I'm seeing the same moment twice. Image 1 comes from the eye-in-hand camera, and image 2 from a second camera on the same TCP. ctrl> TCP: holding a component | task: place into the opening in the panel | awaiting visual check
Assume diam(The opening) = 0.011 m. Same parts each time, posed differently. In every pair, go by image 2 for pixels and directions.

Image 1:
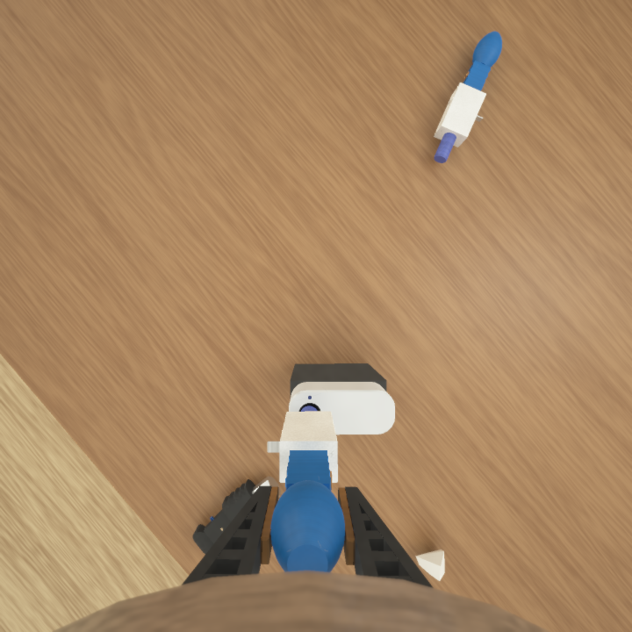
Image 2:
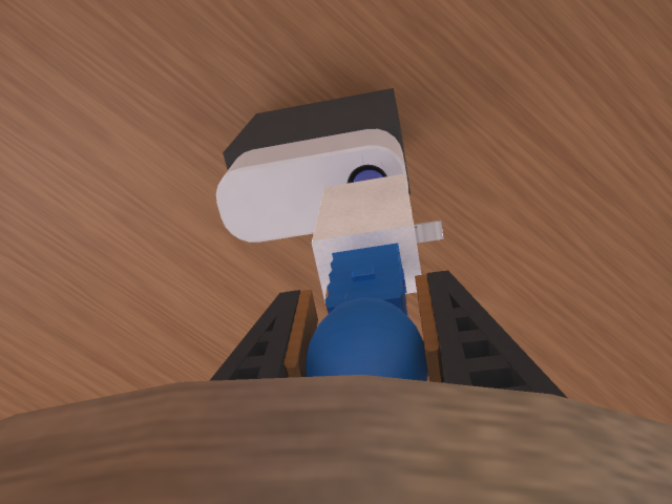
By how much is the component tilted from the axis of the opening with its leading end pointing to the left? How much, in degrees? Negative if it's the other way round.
0

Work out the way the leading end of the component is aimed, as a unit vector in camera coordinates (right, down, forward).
[0.06, -0.41, 0.91]

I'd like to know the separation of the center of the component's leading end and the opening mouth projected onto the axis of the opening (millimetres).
0.9 mm

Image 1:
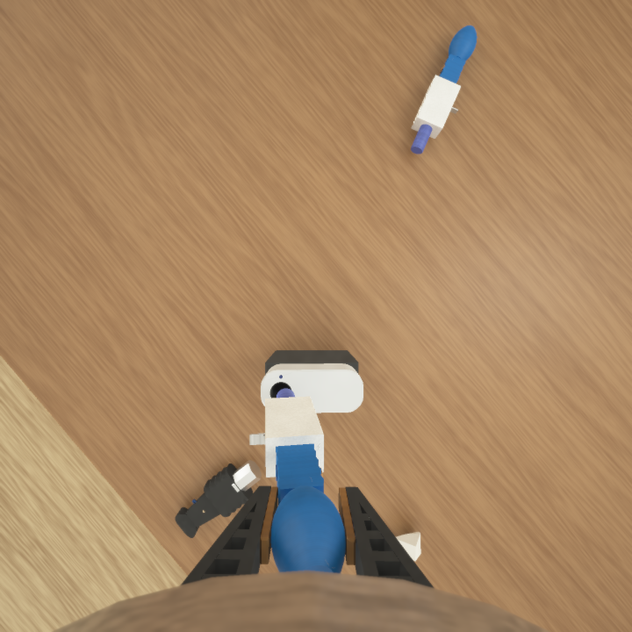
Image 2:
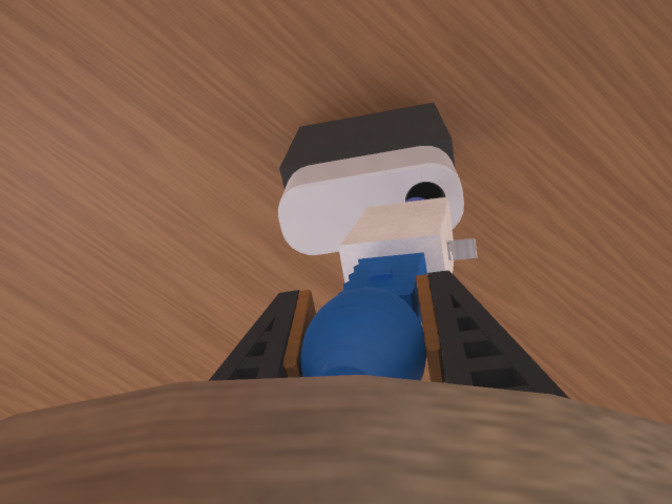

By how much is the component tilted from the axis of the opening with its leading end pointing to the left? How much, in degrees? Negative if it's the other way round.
-7

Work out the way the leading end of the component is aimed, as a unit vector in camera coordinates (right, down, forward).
[0.22, -0.30, 0.93]

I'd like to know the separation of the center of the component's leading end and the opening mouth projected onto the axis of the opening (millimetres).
8.7 mm
